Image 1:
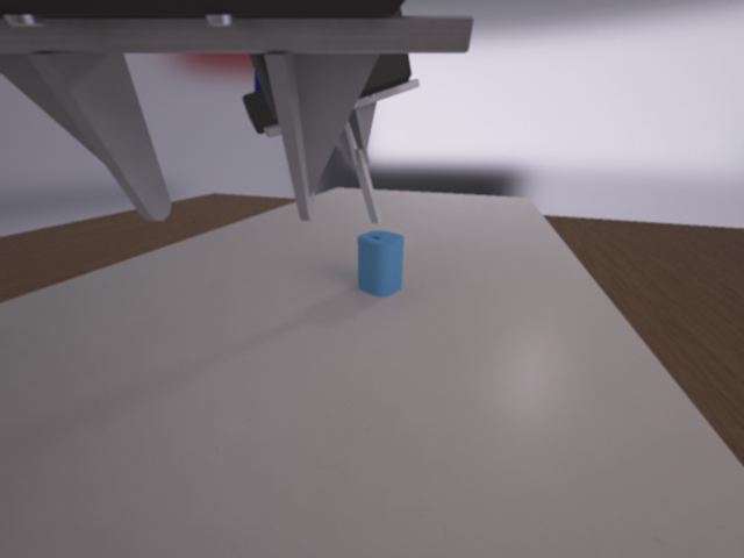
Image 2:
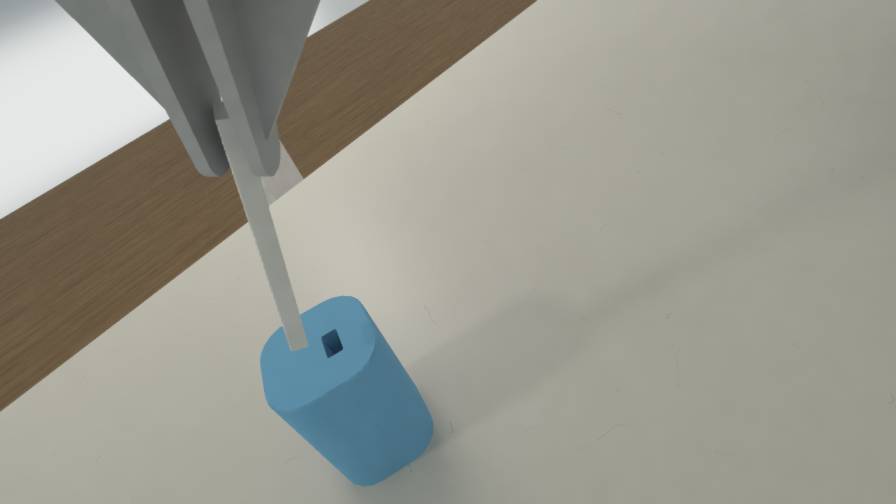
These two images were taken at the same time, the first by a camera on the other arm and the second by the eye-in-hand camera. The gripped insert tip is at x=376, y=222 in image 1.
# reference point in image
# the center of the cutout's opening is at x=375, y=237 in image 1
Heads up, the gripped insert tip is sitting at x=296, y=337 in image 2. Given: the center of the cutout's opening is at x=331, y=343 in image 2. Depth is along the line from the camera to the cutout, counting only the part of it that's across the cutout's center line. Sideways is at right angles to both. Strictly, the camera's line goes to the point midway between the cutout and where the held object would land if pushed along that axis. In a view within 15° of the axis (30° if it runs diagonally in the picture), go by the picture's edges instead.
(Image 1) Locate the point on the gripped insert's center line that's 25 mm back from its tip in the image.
x=369, y=197
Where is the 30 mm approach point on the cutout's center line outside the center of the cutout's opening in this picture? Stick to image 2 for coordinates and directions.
x=280, y=277
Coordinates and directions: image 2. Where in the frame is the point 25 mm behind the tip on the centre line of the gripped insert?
x=276, y=271
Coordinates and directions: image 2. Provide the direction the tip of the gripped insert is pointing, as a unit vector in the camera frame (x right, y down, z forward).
[0.00, 0.78, 0.63]
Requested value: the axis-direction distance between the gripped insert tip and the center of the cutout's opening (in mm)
12.6
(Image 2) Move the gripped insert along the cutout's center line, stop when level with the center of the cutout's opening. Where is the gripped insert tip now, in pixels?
x=317, y=361
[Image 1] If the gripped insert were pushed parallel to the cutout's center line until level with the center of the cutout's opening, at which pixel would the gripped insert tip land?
x=376, y=235
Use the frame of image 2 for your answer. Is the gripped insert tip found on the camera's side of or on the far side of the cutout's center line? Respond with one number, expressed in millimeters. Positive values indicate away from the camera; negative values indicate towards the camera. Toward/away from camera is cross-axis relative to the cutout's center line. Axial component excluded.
-2.6
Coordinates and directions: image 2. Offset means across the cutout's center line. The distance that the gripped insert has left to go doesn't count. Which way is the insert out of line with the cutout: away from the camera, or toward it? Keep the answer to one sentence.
It is out of line toward the camera.
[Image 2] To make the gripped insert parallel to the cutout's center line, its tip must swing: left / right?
Right
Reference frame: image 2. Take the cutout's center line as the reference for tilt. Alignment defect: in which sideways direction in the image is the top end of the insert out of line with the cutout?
Right
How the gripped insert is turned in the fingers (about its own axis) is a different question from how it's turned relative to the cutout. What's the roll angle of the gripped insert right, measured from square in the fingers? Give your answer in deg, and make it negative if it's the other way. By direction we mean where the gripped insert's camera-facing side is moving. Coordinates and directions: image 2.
25
